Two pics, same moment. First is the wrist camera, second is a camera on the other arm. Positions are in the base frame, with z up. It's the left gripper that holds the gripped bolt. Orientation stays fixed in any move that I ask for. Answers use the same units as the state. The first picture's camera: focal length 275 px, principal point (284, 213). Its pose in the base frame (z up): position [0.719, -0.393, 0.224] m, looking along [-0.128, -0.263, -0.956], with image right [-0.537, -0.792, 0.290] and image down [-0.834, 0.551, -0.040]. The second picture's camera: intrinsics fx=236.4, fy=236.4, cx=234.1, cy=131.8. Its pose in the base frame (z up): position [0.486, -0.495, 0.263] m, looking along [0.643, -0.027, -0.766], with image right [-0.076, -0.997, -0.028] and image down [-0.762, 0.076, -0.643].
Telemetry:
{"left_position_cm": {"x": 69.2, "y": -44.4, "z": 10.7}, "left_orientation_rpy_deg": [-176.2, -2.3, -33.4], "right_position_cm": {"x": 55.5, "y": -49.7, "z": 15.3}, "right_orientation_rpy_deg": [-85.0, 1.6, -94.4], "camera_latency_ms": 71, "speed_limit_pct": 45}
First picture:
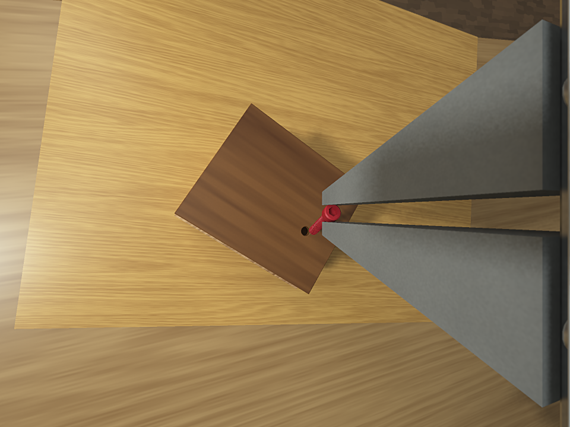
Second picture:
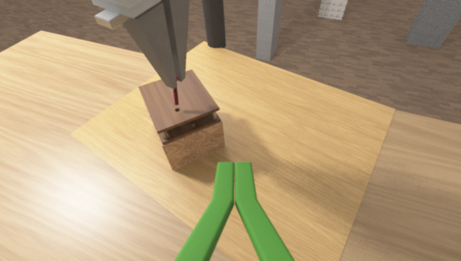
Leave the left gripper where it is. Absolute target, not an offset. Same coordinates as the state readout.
{"x": 69.2, "y": -44.4, "z": 10.7}

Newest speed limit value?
45%
